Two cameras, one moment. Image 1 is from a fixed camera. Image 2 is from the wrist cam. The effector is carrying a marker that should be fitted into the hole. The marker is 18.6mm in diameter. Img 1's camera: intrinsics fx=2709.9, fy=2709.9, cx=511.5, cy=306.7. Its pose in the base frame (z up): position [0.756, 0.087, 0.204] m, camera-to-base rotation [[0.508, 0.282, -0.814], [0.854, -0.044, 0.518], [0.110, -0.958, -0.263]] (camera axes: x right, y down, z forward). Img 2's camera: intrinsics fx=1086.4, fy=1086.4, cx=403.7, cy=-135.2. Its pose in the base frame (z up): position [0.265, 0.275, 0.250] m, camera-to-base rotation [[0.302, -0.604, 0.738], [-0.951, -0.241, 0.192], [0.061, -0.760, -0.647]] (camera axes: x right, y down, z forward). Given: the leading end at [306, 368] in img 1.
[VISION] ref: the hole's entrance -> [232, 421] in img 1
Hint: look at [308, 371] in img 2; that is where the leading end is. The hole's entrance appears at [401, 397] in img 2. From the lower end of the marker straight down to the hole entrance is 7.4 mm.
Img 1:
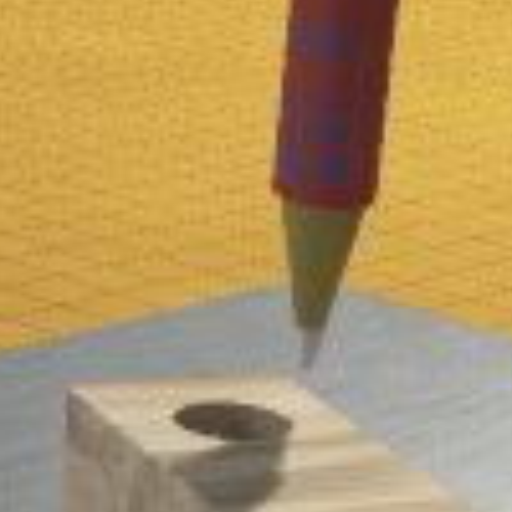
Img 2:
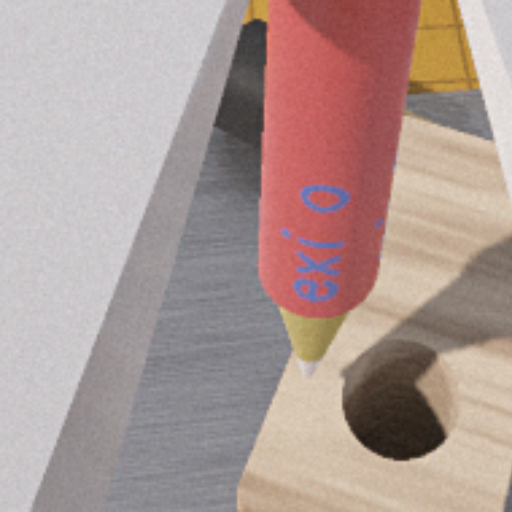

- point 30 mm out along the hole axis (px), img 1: [246, 256]
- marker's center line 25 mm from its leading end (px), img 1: [319, 236]
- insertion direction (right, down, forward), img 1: [-0.11, 0.96, 0.26]
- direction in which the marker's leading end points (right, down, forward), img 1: [-0.12, 0.94, 0.33]
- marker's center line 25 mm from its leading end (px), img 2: [316, 291]
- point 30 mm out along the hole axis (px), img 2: [412, 313]
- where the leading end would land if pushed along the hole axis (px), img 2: [307, 391]
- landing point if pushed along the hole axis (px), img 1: [302, 407]
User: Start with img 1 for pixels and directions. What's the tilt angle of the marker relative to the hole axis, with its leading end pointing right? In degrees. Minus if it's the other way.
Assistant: 0
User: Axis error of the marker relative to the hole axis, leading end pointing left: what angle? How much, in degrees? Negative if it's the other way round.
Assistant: 0
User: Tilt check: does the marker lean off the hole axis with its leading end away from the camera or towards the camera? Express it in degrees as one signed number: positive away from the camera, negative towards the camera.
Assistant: +4
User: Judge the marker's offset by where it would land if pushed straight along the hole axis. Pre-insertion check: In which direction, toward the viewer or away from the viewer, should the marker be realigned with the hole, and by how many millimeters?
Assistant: Toward the viewer, 11.2 mm
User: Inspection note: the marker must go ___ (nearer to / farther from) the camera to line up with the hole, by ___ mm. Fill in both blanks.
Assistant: Nearer to, 11.2 mm
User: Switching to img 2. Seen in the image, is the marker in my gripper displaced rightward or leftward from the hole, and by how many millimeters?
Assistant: Leftward, 16.5 mm
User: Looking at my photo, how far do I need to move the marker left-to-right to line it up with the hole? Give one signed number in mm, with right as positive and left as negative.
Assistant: +16.5 mm
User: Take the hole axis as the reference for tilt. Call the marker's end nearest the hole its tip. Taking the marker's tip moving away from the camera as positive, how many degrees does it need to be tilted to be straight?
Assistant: 3°
